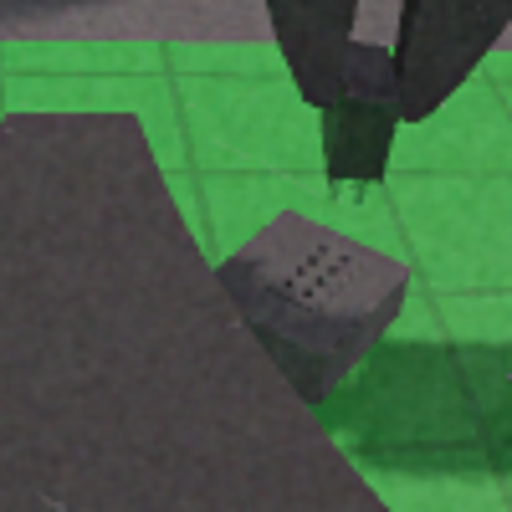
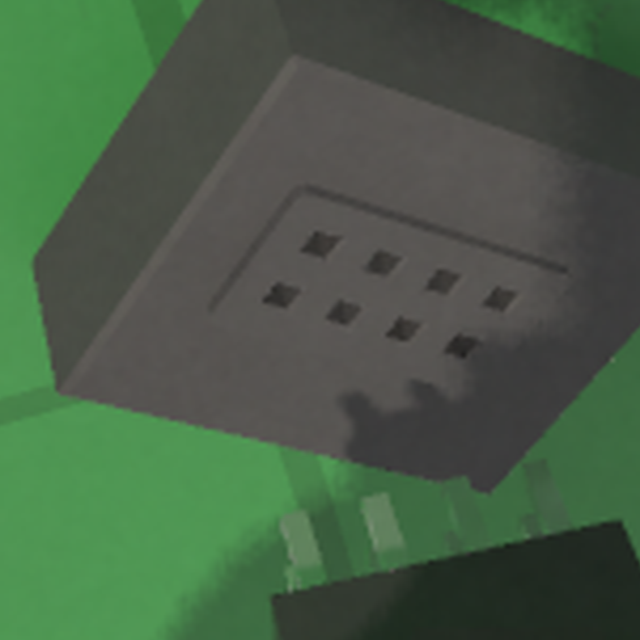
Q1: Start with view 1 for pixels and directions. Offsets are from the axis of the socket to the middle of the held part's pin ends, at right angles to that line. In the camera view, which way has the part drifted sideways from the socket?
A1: To the right
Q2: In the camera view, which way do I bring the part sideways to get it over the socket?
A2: To the left
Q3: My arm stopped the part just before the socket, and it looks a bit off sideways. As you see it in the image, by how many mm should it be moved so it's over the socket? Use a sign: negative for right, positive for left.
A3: +1.7 mm
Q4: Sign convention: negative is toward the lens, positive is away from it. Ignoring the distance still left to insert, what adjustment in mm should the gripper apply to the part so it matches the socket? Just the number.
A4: -4.0
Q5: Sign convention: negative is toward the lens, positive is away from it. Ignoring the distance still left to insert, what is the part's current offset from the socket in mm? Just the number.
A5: 4.0
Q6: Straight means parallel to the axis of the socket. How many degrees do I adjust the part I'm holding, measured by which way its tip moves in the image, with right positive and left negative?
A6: 2.0°
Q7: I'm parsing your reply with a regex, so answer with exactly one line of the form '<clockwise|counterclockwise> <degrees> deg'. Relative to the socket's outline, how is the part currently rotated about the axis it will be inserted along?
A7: counterclockwise 33.8 deg
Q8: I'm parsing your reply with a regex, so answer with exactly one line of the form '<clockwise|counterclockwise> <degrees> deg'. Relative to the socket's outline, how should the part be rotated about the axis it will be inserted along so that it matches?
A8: clockwise 33.8 deg
